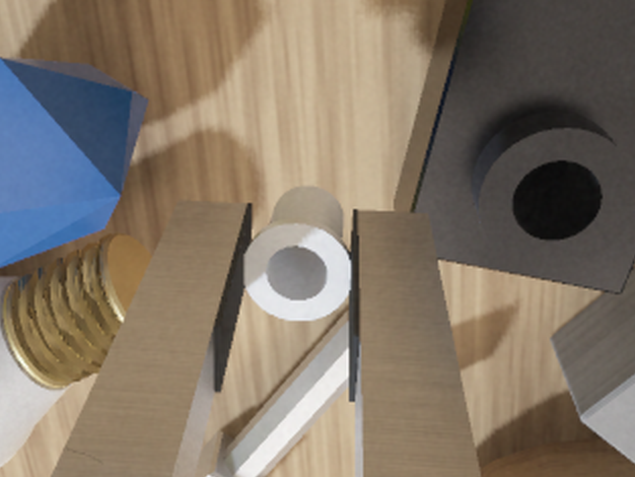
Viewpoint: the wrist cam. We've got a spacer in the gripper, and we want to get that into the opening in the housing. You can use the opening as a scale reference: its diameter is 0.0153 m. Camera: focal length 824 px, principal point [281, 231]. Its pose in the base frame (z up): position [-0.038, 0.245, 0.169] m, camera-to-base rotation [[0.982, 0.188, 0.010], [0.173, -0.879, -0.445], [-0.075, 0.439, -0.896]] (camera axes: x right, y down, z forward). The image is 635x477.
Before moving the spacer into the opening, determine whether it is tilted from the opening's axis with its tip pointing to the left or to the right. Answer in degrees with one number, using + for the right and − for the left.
+2.2

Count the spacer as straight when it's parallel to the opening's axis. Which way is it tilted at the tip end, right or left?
right

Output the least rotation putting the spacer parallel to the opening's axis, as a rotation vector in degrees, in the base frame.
[0, 2, 0]

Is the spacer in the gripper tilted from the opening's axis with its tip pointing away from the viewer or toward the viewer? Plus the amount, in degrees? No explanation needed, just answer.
0.9 degrees away

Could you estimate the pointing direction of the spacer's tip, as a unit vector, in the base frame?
[0.04, 0.00, -1.00]

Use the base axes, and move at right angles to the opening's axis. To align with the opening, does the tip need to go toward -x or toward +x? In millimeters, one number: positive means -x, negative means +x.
-42

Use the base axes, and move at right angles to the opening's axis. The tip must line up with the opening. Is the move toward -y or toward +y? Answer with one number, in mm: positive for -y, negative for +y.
-9
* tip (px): [308, 218]
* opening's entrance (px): [556, 201]
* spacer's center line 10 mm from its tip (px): [302, 245]
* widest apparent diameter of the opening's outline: 92 px
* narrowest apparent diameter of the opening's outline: 78 px

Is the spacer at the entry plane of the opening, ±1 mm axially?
no
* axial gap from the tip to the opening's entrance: 8 mm
